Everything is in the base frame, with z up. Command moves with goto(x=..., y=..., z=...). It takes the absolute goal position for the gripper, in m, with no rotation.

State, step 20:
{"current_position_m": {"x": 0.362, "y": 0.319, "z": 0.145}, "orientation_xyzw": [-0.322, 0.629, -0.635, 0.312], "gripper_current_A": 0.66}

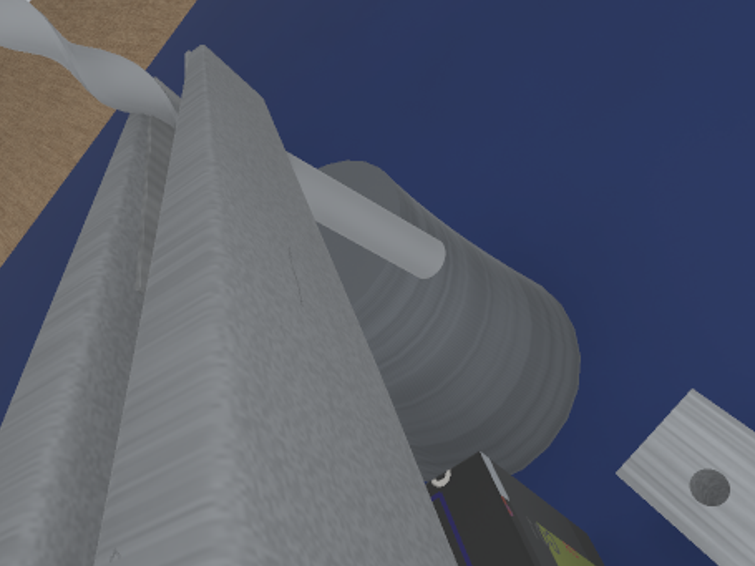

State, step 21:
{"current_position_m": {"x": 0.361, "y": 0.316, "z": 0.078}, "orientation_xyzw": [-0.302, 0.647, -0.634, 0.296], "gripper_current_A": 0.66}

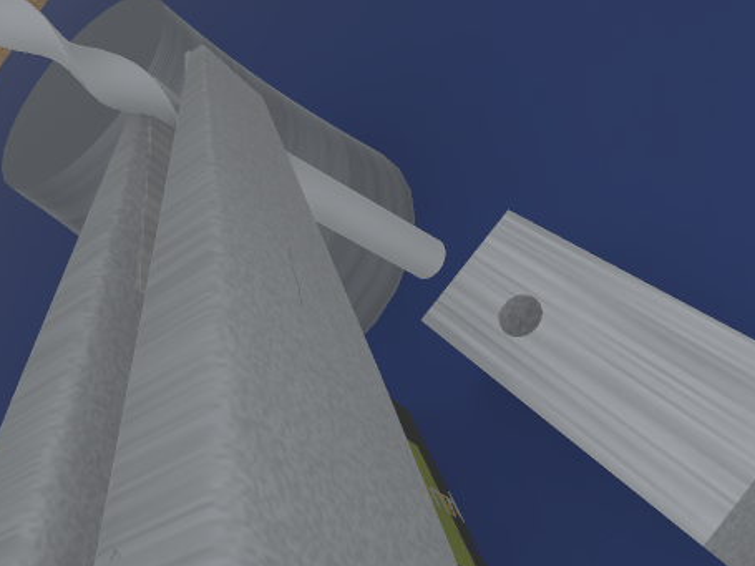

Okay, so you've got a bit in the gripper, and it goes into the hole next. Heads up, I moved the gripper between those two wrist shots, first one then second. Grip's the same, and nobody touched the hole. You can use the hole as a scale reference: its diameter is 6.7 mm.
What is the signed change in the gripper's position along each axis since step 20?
{"x": -0.001, "y": -0.003, "z": -0.067}

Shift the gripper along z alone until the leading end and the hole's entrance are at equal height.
goto(x=0.361, y=0.316, z=0.056)

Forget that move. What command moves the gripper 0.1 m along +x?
goto(x=0.461, y=0.316, z=0.078)
